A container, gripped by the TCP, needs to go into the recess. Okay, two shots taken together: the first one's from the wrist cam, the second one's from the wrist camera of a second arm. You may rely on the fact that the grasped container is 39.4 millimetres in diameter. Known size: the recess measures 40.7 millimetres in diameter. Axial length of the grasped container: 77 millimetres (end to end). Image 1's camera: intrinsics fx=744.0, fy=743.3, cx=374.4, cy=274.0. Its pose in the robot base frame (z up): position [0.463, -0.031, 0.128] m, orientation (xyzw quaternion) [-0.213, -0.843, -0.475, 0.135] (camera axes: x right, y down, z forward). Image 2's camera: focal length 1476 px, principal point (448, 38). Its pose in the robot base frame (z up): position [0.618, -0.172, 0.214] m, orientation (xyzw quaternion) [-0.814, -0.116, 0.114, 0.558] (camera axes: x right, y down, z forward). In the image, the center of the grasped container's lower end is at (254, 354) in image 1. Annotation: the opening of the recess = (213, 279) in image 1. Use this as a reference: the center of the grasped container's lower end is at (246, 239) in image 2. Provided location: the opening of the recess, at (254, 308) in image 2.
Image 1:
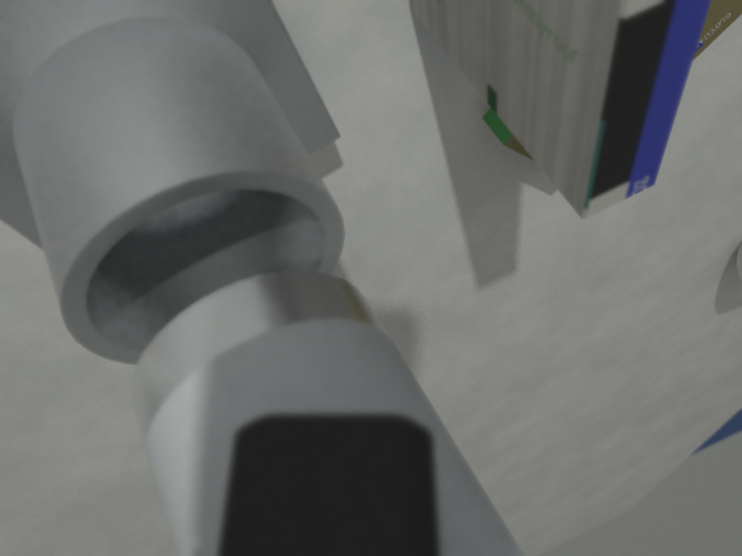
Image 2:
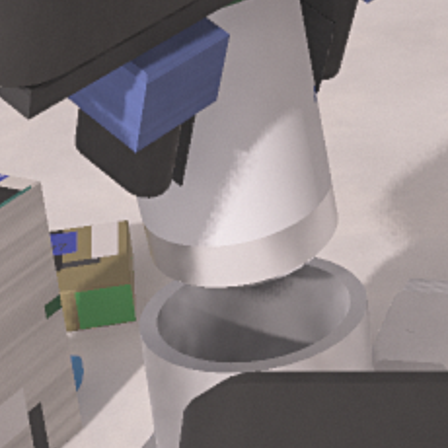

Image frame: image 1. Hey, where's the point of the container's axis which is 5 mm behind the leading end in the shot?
(265, 378)

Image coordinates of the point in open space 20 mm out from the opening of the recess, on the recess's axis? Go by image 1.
(255, 376)

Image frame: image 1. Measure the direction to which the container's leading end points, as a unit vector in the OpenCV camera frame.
[-0.43, -0.67, 0.60]

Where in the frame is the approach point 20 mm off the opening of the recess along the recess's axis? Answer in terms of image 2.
(244, 224)

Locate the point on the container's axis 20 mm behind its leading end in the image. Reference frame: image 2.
(228, 156)

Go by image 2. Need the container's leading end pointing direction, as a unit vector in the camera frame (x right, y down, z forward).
[0.12, 0.89, 0.43]

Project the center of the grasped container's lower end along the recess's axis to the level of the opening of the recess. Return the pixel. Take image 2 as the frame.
(253, 303)

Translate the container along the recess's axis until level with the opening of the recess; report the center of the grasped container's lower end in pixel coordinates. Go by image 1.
(222, 281)

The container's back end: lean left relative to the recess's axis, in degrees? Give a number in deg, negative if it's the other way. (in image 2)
5

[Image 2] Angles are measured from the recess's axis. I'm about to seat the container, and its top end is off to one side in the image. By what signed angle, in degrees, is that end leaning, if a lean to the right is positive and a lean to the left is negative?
-5°

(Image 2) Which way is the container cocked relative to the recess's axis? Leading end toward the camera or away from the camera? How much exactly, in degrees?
4° away

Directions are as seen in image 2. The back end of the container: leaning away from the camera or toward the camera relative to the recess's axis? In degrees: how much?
4° toward

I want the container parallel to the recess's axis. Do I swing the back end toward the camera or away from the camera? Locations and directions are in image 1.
Away

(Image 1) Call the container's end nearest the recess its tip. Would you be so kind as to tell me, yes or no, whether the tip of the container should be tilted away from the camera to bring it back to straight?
No
